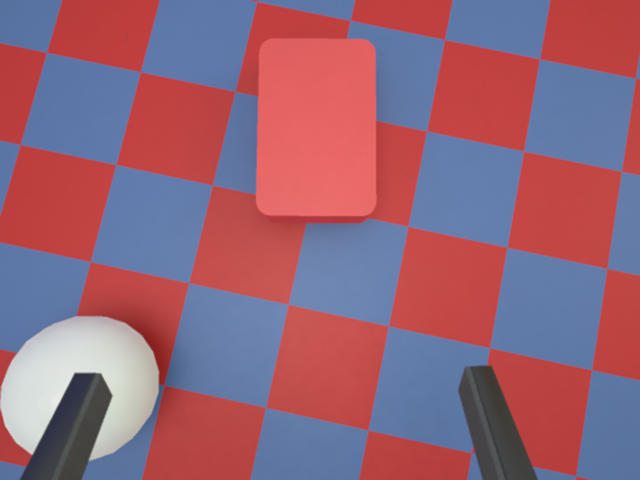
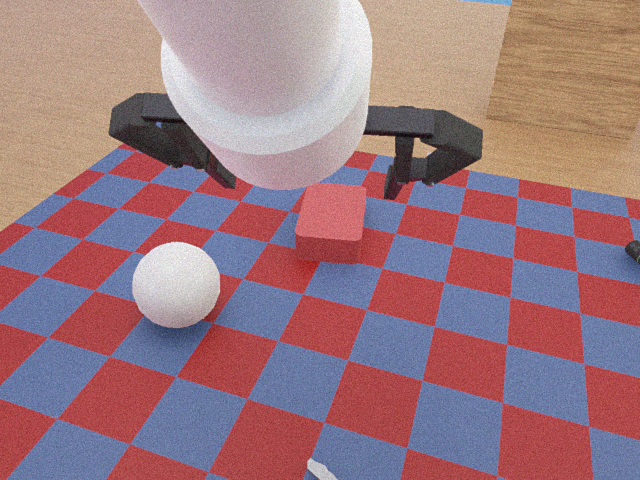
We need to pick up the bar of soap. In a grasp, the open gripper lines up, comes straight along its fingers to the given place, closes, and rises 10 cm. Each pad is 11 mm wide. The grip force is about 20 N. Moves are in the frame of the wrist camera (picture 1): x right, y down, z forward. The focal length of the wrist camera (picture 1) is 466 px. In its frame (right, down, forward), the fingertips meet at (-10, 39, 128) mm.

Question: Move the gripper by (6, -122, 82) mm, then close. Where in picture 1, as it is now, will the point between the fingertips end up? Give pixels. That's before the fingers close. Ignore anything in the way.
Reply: (312, 55)

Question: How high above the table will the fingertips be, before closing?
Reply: 44 mm

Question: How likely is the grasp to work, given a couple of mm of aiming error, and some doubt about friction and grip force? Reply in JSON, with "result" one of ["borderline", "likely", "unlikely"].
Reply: {"result": "unlikely"}
